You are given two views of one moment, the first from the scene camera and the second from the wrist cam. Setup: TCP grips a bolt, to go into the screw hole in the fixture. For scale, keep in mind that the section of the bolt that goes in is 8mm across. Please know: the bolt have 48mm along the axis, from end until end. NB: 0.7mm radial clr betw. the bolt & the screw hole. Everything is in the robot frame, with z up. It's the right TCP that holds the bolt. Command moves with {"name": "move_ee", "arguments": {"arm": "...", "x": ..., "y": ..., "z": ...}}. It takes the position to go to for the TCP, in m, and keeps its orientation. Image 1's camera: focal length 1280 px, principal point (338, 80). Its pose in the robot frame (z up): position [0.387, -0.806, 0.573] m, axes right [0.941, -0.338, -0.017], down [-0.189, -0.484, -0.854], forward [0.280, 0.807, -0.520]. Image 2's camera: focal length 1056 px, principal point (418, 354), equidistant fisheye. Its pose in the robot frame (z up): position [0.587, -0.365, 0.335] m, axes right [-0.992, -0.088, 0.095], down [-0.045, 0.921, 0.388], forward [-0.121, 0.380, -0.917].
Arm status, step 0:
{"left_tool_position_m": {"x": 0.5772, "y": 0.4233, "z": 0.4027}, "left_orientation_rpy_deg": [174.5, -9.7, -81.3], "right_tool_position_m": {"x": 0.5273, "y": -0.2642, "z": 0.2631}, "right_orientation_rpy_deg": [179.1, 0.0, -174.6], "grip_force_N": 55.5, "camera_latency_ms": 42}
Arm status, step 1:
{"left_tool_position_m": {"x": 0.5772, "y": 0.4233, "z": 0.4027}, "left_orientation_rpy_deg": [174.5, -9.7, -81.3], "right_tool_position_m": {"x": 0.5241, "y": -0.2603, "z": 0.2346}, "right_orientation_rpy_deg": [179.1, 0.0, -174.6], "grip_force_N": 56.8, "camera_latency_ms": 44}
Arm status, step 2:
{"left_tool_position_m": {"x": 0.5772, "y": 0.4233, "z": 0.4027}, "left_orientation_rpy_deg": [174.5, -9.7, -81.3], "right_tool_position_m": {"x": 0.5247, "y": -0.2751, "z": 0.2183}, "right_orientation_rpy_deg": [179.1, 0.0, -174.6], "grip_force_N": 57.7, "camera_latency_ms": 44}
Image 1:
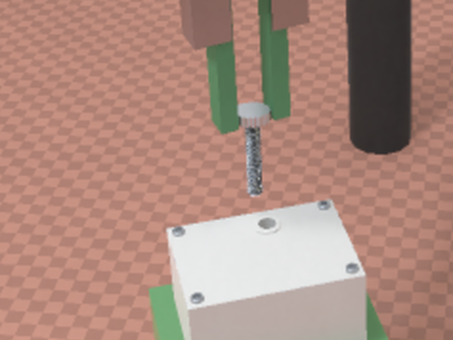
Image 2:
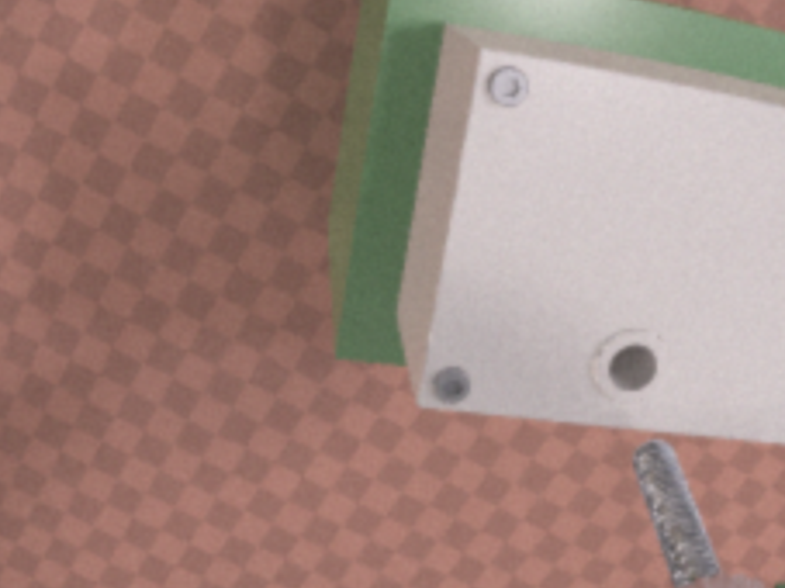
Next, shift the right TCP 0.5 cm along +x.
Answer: {"name": "move_ee", "arguments": {"arm": "right", "x": 0.5297, "y": -0.2751, "z": 0.2183}}
